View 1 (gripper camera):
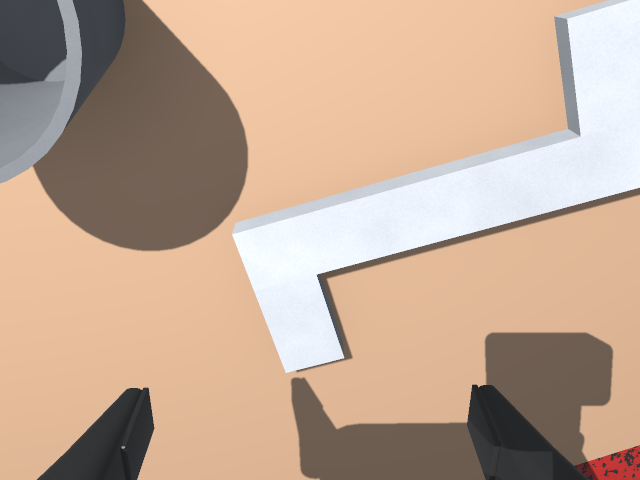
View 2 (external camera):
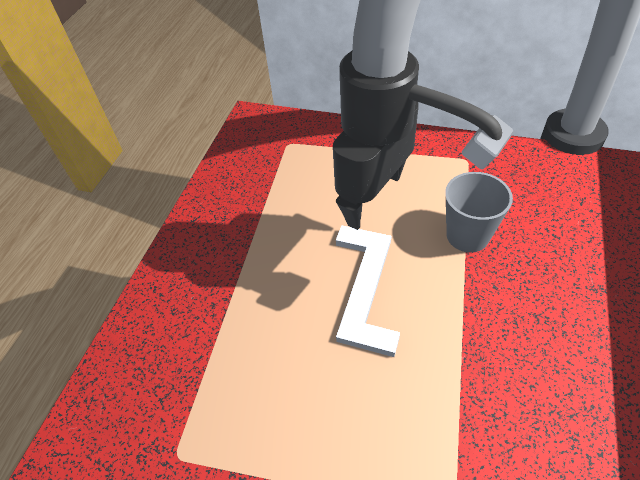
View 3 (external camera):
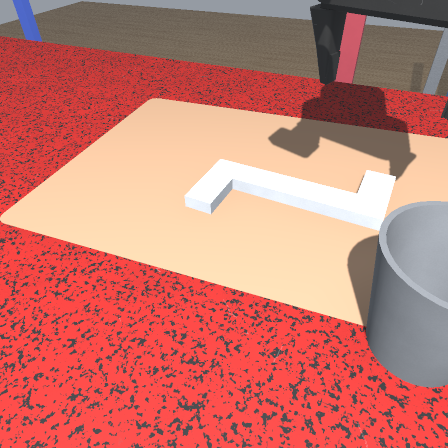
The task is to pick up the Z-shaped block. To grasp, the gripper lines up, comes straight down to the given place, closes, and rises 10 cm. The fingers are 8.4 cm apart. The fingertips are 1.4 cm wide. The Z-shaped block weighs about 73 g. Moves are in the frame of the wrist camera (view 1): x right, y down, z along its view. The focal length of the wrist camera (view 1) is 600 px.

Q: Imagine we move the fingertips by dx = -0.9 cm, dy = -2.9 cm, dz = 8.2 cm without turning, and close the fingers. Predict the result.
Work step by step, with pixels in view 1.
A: Open fingertips: (186, 277) and (395, 276)
Their height above the table: 1.5 cm
Way in: clear.
Between the pads: nothing. They close 0.3 cm short of it.
Answer: The fingers miss it, and close on air.

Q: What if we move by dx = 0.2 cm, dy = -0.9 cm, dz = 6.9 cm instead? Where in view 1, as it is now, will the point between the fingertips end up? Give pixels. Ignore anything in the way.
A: (319, 332)
